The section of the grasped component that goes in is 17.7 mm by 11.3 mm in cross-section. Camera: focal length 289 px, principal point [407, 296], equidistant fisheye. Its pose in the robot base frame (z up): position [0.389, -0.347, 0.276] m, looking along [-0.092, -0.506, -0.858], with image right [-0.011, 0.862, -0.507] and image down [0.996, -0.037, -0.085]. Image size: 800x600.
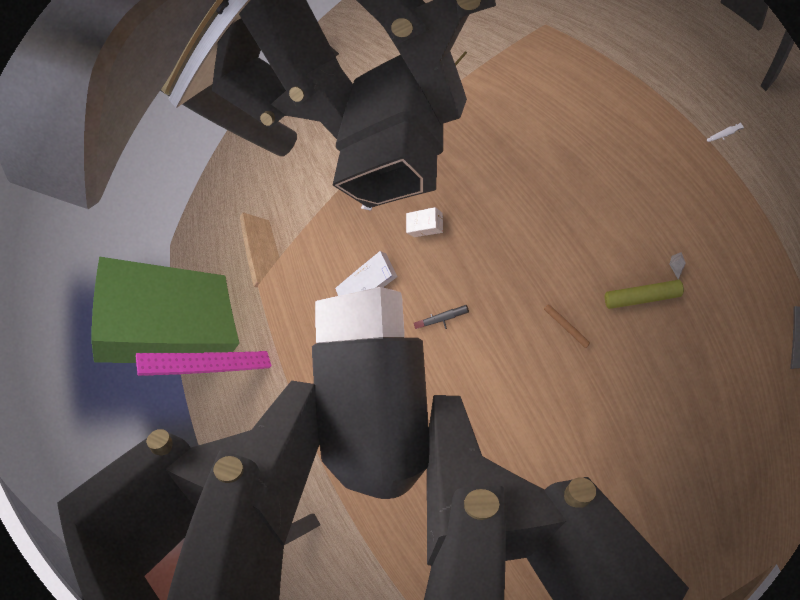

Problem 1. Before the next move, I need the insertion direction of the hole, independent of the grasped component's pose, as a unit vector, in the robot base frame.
[-0.99, 0.00, -0.11]
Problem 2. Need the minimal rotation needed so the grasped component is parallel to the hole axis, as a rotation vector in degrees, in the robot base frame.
[1, -4, -7]
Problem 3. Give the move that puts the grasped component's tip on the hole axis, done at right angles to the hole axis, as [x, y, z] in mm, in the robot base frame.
[-0.1, 3.3, 1.2]
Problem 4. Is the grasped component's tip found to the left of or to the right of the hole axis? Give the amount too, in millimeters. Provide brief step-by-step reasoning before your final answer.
Tip at [362, 297], hole at [383, 185]
Gap along the axis ≈ 25.6 mm
Pushed straight in, it lands at [375, 191]
Its miss has a component of 7.5 px to the left
Scale that way ≈ 4.29 px/mm
Offset = 7.5 / 4.29 = 1.7 mm
So: 1.7 mm left
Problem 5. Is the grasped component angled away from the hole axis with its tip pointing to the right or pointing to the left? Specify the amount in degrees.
8° left
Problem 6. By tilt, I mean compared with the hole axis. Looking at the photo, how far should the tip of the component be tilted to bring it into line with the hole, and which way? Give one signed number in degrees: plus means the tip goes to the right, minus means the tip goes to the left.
8°
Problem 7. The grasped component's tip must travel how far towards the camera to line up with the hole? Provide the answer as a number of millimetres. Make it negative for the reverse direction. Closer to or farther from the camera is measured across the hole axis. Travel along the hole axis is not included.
3.0
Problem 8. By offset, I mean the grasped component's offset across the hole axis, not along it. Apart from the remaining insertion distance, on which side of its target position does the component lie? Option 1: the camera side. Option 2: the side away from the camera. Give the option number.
2
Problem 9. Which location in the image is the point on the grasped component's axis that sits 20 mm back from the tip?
[368, 393]
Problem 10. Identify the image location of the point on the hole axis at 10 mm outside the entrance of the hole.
[378, 224]
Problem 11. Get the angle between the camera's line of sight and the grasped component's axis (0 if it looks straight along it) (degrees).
79
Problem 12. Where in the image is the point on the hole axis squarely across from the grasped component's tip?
[371, 295]
